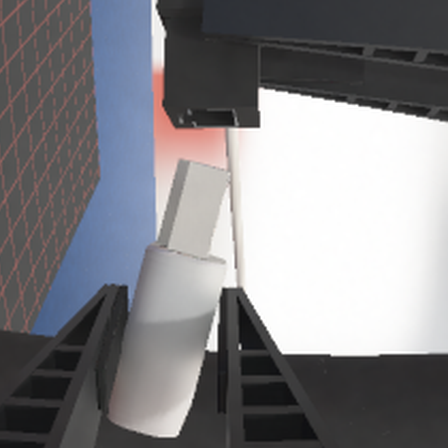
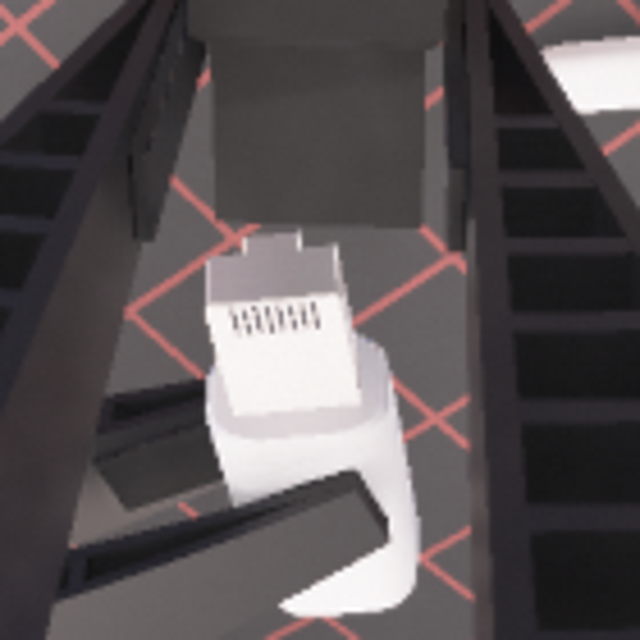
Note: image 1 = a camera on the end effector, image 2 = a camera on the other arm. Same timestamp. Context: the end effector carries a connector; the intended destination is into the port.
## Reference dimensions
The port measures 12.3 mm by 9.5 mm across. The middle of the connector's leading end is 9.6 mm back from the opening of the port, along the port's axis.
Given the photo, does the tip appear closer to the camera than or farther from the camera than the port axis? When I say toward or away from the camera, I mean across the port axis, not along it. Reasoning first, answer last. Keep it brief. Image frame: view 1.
View 1: tip at (211, 166), port at (213, 118)
View 2: tip at (271, 275), port at (325, 180)
Let g be the gap along the axis, d the offset away from view 1's camera, and s the offset to the right in view 1
s ≈ -0.3 mm
In view 1 it looks 8.3 mm out along the axis: 0.97 g + 0.23 d = 8.3
In view 2 it looks -4.8 mm across the axis (right is positive): 1.0 d + 0.02 s = -4.8
Solving: g = 9.7 mm, d = -4.8 mm
Final answer: closer
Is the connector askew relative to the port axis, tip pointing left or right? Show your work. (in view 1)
Tip at (211, 166)
30 mm back along its center line: (166, 336)
If it were straight, that would be at (209, 345)
The difference has a component of 43.3 px left
At about 5.98 px/mm, that's 43.3 / 5.98 = 7.2 mm
Its rear end leans asin(7.2 / 30) = 14° that way, so its tip points right
Final answer: right
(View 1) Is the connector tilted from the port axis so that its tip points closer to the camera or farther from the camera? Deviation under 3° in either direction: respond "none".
closer
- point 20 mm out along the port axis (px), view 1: (212, 230)
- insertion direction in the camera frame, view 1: [0.01, -0.97, 0.25]
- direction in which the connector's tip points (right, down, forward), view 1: [0.25, -0.96, 0.11]
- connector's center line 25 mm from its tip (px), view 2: (313, 450)
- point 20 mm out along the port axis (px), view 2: (326, 372)
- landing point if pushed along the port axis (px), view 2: (268, 179)
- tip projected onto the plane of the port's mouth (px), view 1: (212, 111)
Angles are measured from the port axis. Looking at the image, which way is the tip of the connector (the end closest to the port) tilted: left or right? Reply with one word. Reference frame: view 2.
left
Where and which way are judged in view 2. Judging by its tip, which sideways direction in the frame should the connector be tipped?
Right
